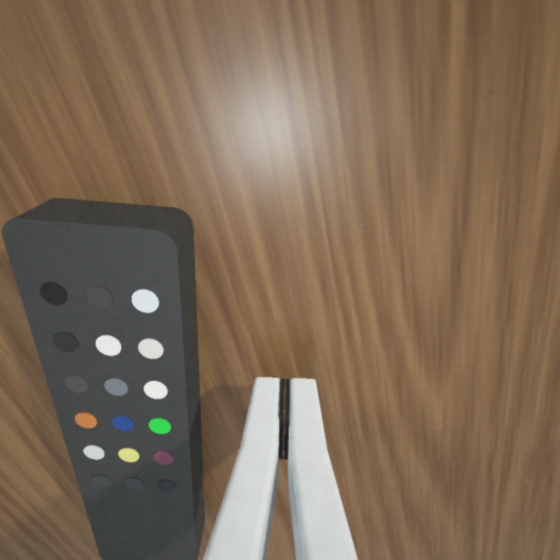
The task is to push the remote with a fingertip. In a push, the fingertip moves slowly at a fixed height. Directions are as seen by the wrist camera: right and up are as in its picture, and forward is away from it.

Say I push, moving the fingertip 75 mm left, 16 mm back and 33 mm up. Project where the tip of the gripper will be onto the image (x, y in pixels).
(26, 303)

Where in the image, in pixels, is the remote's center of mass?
(136, 426)

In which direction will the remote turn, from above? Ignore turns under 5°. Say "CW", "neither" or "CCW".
CCW
